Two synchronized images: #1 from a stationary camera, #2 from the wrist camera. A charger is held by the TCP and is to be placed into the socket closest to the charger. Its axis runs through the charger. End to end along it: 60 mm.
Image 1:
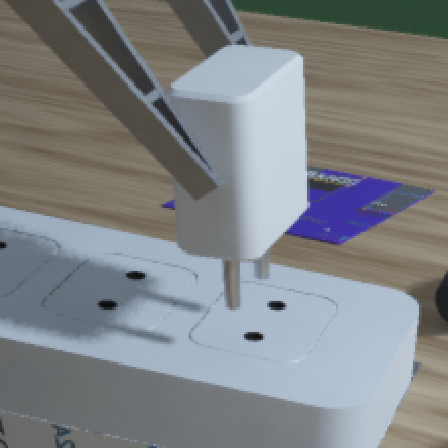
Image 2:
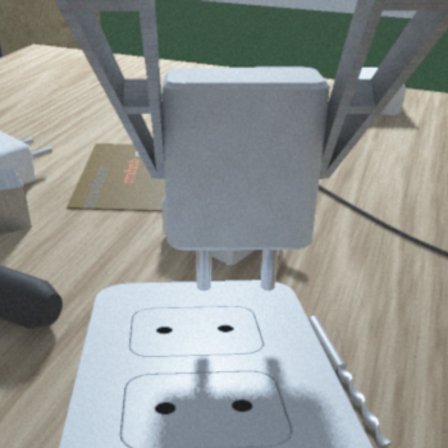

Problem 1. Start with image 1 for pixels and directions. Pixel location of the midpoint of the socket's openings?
(265, 320)
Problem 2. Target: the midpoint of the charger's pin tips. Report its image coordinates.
(248, 292)
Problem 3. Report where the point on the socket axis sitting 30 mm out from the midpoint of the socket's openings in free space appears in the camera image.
(272, 219)
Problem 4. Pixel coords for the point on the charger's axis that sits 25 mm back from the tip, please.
(243, 202)
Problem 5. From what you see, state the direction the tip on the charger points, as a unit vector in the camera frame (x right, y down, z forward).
[-0.03, 0.88, 0.47]
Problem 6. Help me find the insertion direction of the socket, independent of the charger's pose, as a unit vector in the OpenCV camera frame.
[-0.13, 0.86, 0.49]
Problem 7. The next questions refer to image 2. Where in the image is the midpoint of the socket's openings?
(195, 329)
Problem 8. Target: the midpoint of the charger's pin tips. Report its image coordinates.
(235, 288)
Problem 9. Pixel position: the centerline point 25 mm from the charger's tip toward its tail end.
(238, 209)
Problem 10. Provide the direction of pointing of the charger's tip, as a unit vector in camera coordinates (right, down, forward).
[0.00, 0.84, 0.54]
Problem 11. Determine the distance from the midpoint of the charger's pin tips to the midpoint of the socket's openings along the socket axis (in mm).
14.3
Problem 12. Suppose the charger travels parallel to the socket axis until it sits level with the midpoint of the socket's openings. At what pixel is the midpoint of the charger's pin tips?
(234, 330)
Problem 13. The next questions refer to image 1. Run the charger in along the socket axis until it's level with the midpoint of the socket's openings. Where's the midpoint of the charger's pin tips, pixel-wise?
(245, 340)
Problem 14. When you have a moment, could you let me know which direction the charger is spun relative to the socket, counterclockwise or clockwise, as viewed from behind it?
Clockwise
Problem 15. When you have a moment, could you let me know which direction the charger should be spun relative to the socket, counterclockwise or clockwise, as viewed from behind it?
Counterclockwise
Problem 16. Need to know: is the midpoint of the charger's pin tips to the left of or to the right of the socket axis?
Left
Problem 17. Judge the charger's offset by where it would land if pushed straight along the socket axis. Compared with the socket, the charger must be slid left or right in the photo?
Right
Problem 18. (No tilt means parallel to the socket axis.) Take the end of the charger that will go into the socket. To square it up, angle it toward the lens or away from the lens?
Away from the lens
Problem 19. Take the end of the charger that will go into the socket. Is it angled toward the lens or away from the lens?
Toward the lens
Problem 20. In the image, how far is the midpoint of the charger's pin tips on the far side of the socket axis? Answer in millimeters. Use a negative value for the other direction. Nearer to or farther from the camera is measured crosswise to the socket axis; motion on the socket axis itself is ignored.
-11.2
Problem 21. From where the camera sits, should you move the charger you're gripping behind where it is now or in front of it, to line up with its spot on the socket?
Behind
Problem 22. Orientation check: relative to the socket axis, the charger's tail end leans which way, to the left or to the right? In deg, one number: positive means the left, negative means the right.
6
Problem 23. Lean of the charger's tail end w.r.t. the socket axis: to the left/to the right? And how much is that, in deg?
6 degrees left
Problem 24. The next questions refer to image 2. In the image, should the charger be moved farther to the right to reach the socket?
No
